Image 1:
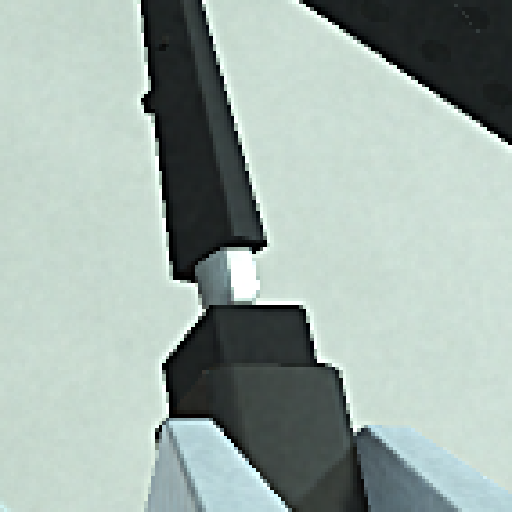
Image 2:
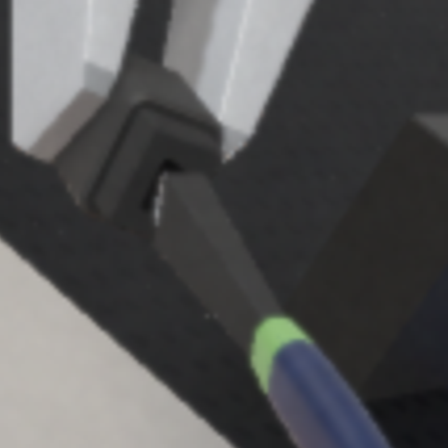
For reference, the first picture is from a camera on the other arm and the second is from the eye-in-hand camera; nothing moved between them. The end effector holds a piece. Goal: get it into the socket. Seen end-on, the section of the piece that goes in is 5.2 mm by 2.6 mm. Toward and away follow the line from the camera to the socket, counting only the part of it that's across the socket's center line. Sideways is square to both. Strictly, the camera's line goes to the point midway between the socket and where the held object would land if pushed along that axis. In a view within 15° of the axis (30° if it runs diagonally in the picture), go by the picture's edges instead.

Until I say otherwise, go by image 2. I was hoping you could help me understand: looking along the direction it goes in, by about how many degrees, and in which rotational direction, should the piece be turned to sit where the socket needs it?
19° clockwise
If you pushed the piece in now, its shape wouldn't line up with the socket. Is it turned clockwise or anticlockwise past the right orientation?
It's turned anticlockwise past it.
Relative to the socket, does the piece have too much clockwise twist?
No.
